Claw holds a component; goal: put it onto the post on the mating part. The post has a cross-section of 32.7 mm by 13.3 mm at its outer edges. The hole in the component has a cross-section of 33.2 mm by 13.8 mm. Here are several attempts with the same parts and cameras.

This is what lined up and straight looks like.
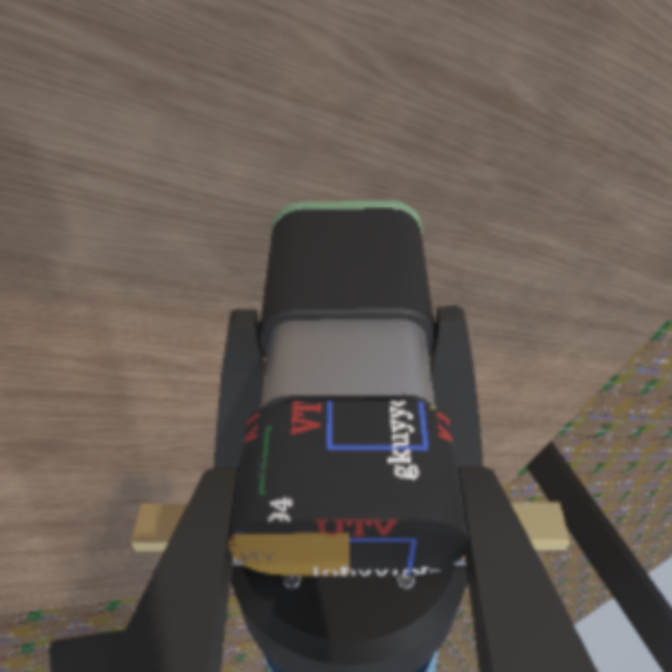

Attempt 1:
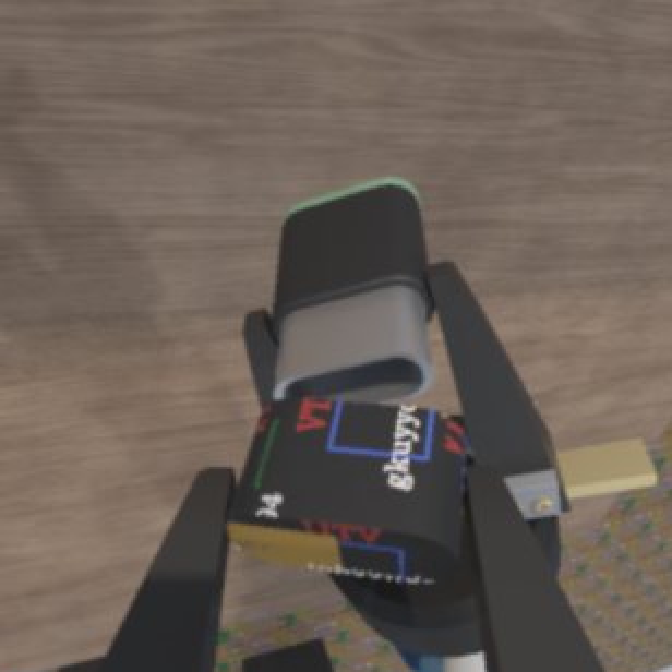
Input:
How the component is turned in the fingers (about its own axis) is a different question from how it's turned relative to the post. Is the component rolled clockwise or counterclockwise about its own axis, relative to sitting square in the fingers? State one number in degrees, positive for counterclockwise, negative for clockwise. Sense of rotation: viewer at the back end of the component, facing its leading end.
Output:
4.5
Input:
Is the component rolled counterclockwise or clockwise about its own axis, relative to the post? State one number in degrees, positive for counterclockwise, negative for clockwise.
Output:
-12.9
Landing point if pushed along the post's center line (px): [359, 377]
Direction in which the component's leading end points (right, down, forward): [0.19, -0.79, 0.58]

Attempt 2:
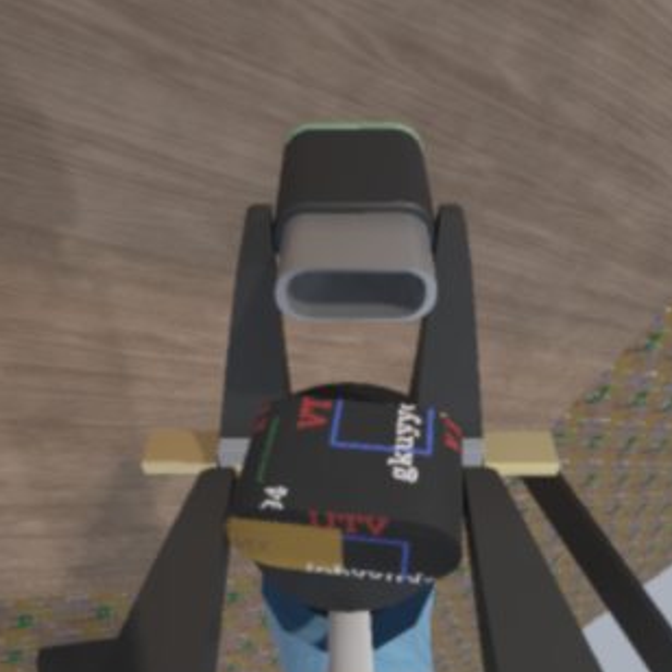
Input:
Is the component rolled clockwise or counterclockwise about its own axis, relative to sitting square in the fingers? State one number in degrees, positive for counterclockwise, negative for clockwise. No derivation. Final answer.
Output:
0.7
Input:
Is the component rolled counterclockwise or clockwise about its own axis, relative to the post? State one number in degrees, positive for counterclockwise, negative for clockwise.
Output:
1.7
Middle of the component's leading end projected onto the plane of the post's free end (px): [355, 331]
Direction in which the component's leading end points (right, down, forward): [0.14, -0.73, 0.66]

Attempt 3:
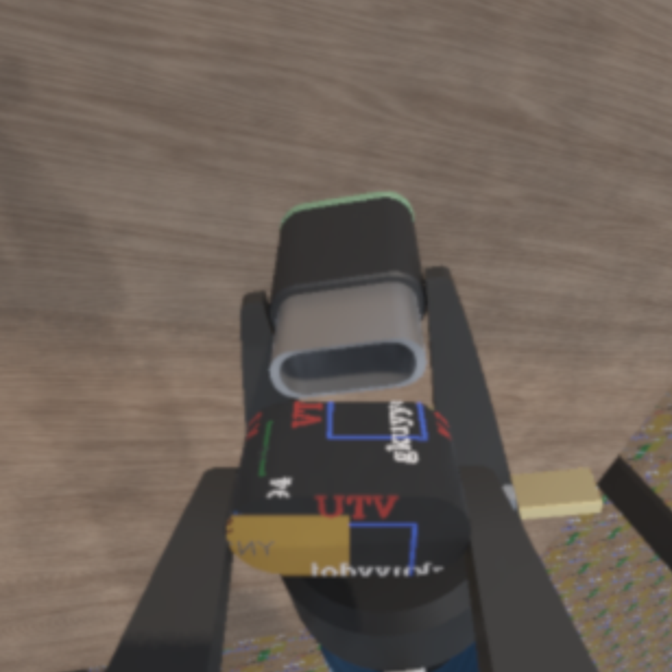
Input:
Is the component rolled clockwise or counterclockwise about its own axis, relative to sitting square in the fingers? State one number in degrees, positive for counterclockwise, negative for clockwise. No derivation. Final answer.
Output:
0.0
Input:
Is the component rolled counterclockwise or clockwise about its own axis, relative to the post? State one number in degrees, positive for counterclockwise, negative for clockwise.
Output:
-8.3
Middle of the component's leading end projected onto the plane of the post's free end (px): [347, 369]
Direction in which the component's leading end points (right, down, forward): [0.02, -0.62, 0.79]

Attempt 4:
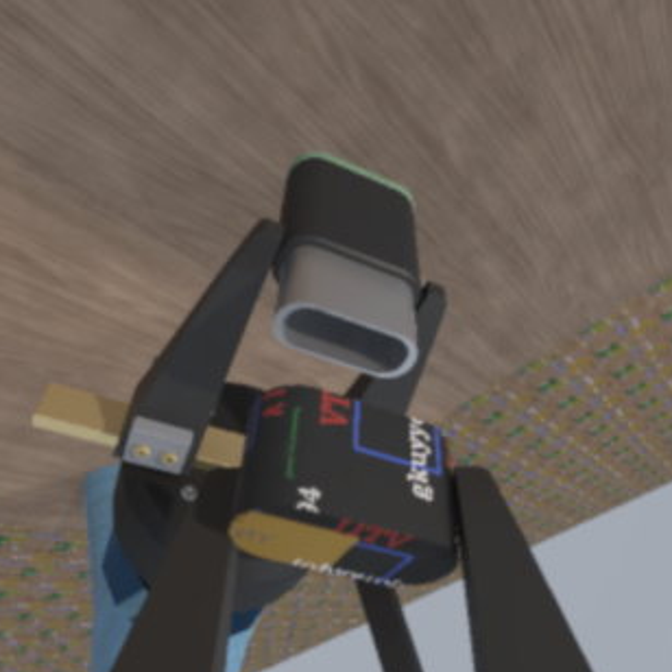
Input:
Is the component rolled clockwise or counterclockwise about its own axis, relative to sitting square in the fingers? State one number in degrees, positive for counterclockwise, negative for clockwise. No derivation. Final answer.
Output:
-24.5
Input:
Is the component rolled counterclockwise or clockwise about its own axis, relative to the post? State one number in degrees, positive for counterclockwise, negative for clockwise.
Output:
-0.3
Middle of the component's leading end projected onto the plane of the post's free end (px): [352, 332]
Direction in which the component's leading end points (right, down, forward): [0.05, -0.79, 0.62]

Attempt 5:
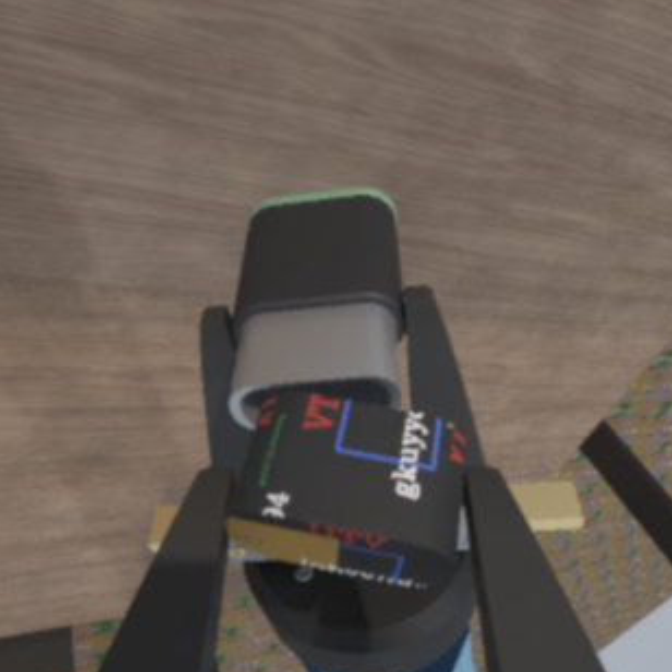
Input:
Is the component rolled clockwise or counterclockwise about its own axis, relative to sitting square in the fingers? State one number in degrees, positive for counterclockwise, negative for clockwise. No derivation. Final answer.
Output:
-3.3
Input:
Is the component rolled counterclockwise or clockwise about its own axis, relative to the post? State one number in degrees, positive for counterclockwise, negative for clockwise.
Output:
-10.2
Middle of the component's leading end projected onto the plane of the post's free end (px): [361, 405]
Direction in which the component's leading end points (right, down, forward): [0.20, -0.81, 0.55]

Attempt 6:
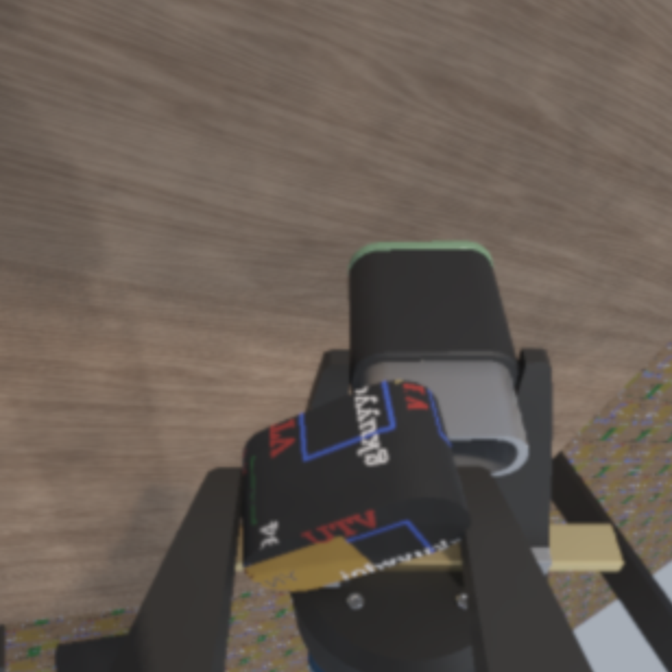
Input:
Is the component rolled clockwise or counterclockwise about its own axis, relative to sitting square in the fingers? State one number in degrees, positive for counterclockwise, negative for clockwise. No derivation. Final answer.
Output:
25.3
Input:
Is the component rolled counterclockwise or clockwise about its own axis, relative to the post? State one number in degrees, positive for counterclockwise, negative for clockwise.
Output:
25.3
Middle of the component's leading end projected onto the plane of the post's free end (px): [339, 425]
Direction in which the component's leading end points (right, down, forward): [-0.09, -0.77, 0.64]

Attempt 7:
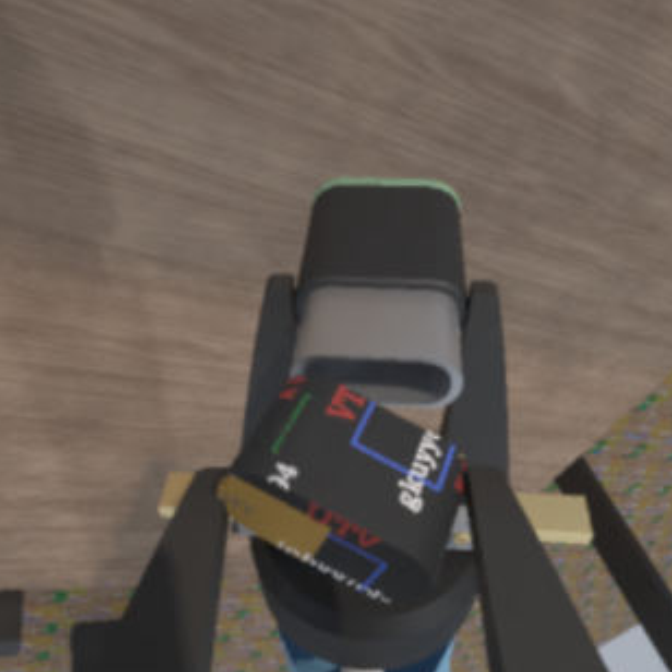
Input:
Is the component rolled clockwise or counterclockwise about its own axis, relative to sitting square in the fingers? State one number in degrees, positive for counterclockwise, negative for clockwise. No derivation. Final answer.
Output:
-19.1
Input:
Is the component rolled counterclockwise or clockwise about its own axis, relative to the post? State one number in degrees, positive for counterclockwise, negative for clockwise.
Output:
-18.5
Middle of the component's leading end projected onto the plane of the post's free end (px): [374, 393]
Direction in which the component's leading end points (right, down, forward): [0.38, -0.69, 0.62]
